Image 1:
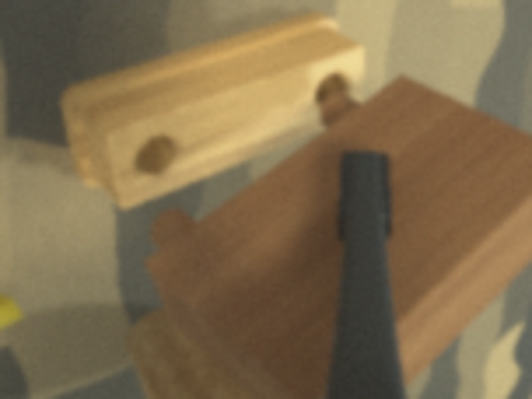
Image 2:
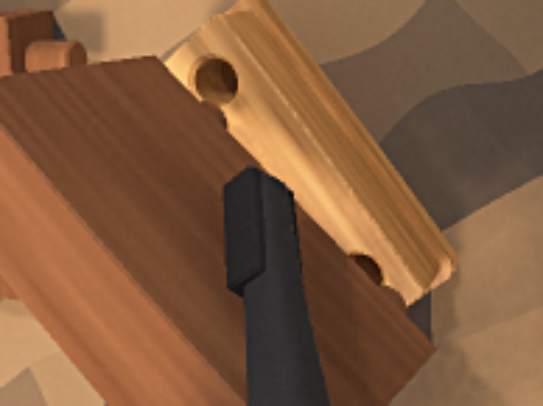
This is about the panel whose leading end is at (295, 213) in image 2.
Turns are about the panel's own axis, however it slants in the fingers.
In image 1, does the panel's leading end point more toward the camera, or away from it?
Away
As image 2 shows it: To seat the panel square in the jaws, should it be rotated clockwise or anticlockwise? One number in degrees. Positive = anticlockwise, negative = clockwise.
-11.4
